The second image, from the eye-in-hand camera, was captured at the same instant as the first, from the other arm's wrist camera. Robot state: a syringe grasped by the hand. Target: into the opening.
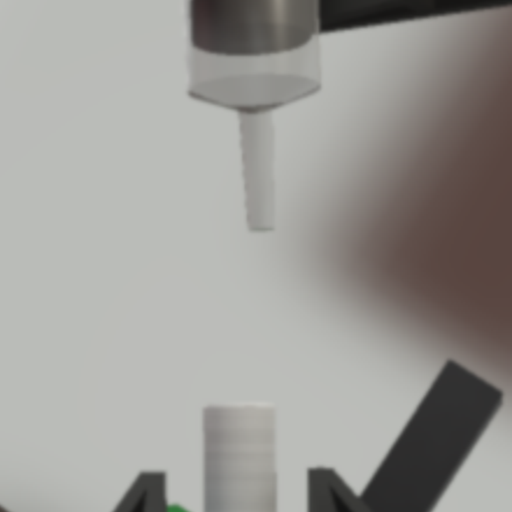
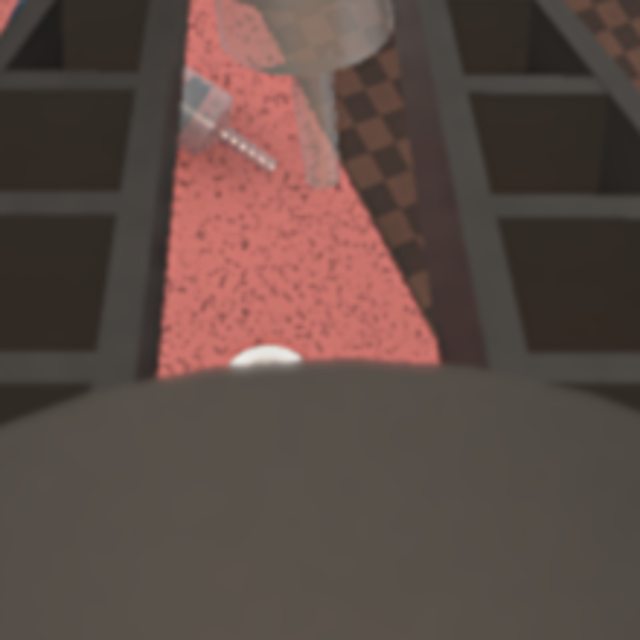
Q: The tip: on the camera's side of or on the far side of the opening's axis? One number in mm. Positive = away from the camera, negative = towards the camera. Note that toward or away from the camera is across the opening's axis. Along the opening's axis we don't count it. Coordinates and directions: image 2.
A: 2.4
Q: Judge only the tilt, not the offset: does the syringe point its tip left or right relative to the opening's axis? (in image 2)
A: Right
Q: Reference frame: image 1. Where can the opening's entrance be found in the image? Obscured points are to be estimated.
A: x=239, y=404
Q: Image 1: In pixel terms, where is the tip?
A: x=261, y=229
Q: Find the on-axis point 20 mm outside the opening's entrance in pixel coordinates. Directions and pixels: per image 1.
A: x=237, y=269
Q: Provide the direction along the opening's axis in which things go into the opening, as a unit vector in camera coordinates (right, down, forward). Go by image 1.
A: [0.01, 1.00, -0.03]
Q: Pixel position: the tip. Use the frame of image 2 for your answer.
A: x=323, y=178
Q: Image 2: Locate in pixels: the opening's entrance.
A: x=266, y=373
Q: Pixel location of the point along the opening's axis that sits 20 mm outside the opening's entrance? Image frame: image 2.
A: x=259, y=243
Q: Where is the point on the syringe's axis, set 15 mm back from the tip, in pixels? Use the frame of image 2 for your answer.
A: x=311, y=74
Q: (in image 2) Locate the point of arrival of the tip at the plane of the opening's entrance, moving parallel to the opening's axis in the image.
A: x=329, y=356
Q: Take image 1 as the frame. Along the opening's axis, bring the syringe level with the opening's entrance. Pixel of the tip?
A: x=263, y=405
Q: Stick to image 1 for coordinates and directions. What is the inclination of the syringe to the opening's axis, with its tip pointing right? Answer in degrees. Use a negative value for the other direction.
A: 2.1
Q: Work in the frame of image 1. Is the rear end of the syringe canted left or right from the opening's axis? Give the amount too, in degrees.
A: 2.1° left
